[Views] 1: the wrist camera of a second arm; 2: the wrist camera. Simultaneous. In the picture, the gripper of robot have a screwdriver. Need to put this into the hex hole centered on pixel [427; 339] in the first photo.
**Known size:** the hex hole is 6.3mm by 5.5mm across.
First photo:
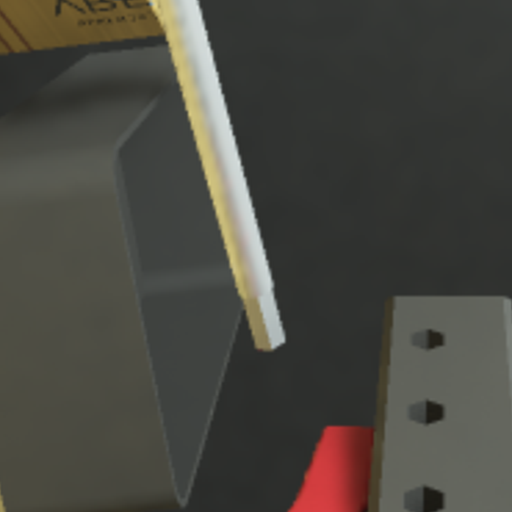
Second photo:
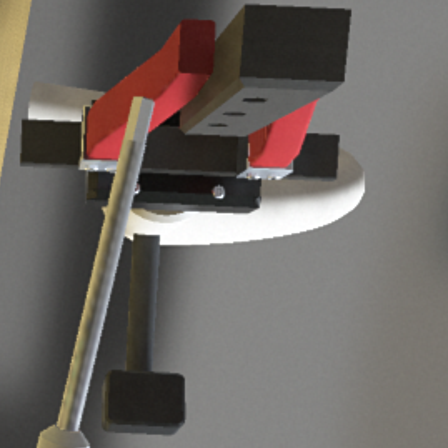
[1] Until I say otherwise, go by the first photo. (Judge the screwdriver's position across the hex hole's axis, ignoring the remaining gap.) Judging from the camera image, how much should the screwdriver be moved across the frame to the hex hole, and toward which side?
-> 25 mm toward the right
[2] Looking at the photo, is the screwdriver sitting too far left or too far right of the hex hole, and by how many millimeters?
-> Too far left, 25 mm
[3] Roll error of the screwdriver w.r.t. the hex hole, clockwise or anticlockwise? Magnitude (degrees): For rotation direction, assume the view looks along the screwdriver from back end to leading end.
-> Hard to tell from this view: probably between 12° clockwise and 24° anticlockwise. A closer look or another angle would help.
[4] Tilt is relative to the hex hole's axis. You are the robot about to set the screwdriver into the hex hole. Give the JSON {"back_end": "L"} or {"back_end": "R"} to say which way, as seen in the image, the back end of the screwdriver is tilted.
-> {"back_end": "L"}
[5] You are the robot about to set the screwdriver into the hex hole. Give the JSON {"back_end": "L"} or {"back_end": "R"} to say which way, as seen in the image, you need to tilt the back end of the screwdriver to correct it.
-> {"back_end": "R"}
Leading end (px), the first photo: (270,342)
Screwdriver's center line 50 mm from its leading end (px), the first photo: (190,48)
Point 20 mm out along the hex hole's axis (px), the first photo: (427,229)
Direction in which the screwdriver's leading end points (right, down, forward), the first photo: [0.17, 0.88, 0.44]
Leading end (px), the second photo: (144,99)
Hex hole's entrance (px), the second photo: (254,100)
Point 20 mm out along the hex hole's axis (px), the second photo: (247,189)
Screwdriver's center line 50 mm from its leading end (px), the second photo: (95,308)
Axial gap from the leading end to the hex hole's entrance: 1 mm
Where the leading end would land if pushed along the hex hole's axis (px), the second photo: (144,96)
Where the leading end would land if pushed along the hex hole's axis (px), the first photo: (270,345)
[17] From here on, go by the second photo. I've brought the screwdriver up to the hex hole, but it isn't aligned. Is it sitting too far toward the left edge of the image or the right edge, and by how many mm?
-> The left edge, 25 mm
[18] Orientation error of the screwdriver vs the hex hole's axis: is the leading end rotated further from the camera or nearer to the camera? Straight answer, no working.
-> Further
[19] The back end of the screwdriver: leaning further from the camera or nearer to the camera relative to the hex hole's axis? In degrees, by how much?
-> Nearer, 2°
